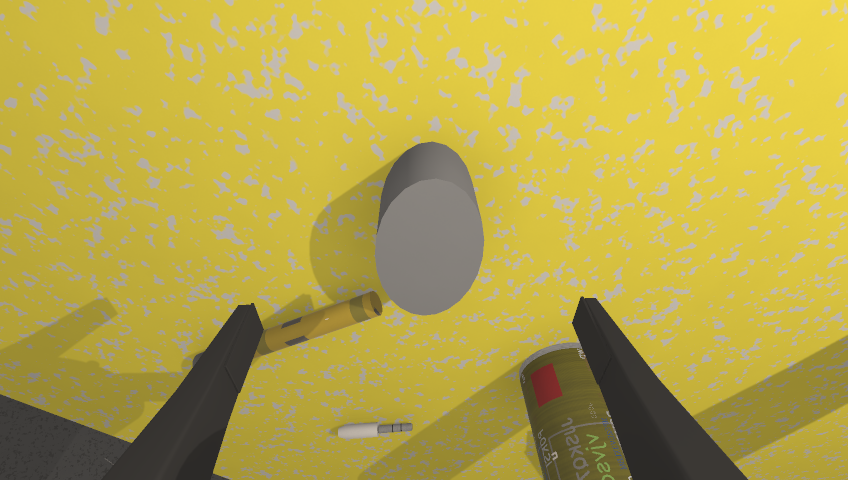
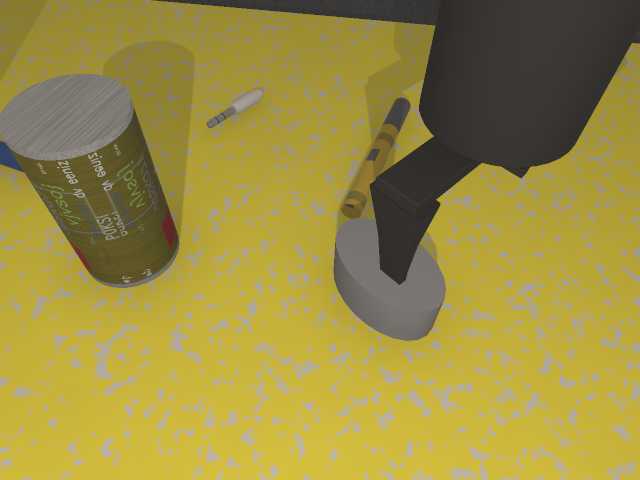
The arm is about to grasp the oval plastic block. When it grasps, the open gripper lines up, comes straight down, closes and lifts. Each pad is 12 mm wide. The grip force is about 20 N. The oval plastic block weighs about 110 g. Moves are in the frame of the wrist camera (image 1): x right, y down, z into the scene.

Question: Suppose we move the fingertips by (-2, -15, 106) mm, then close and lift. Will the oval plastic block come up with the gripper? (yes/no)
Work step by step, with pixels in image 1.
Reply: Open fingertips: (333, 253) and (500, 250)
Their height above the table: 7 mm
Way in: clear.
The fingers overlap it by 30 mm from their tips.
Width at the pads: 46 mm
Once gripped, the pads press on it about 15° from head-on.
Weight: about 110 g
Center of mass: (427, 233), 22 mm horizontally from the middle of where it's gripped
The pads can hold that.
Answer: yes

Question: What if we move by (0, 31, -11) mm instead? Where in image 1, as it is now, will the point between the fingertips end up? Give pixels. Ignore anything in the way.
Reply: (418, 433)

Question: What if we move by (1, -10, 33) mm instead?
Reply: (422, 270)

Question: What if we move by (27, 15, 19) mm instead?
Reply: (498, 347)

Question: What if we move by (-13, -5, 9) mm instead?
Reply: (379, 293)
